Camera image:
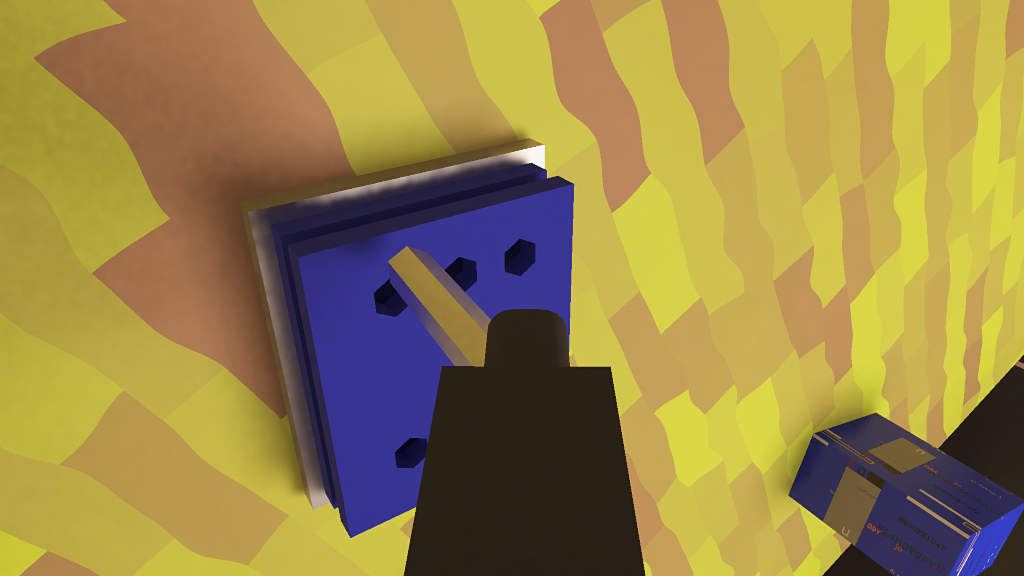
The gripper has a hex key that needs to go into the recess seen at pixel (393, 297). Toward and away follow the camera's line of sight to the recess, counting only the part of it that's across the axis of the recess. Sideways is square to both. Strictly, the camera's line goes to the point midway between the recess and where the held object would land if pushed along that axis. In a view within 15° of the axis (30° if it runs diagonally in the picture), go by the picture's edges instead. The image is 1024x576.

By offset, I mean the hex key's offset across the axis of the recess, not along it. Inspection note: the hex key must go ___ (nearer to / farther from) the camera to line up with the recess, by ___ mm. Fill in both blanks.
Farther from, 10 mm
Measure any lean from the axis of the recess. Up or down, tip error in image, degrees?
Up 4.2°
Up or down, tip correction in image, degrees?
Down 4.2°
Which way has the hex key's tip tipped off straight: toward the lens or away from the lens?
Away from the lens, by 2.6°.
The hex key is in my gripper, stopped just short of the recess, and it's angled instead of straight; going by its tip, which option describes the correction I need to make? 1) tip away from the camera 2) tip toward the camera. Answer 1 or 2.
2
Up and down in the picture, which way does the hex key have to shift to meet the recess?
Down
